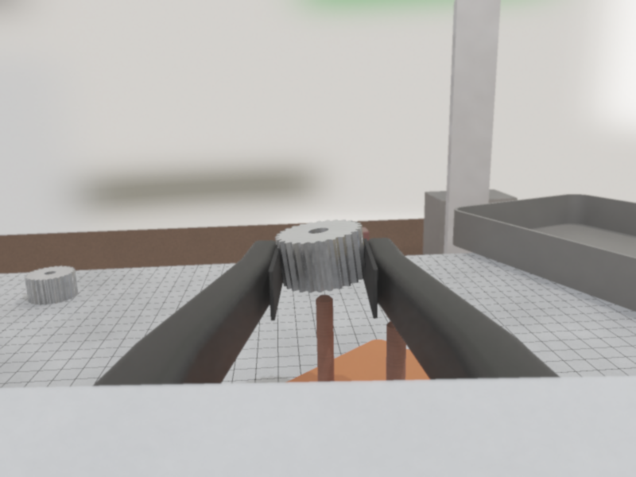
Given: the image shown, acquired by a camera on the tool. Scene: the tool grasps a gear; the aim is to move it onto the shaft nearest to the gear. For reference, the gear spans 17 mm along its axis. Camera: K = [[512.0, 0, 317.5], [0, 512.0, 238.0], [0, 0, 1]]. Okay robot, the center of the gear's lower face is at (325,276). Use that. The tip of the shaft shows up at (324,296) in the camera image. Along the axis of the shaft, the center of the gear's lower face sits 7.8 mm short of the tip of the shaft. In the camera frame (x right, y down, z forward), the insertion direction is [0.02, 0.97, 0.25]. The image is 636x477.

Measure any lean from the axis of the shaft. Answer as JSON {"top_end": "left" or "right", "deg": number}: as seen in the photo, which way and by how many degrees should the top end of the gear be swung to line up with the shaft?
{"top_end": "right", "deg": 7}

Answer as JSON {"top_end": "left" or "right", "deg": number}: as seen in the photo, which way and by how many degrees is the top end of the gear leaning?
{"top_end": "left", "deg": 7}

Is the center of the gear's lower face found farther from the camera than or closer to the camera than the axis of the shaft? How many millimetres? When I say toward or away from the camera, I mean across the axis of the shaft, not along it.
Closer, 0.5 mm

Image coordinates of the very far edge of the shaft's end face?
(324,294)

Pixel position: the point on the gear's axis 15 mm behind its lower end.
(319,237)

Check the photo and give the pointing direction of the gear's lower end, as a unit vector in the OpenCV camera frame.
[0.14, 0.96, 0.25]

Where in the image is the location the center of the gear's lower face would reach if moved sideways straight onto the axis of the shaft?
(323,276)

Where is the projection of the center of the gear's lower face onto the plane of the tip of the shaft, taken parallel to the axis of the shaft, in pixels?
(325,297)
